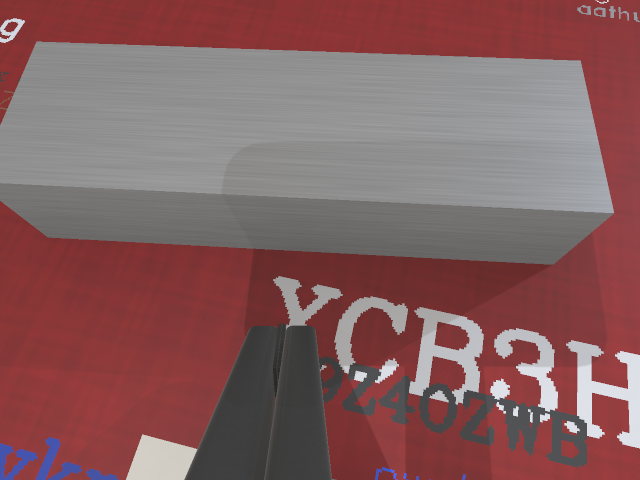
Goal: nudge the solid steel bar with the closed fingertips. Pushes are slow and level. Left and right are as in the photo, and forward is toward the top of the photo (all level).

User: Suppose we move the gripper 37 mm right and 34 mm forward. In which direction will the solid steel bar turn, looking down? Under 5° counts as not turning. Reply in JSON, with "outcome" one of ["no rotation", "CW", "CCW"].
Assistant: {"outcome": "CCW"}

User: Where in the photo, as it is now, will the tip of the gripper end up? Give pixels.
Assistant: (432, 203)
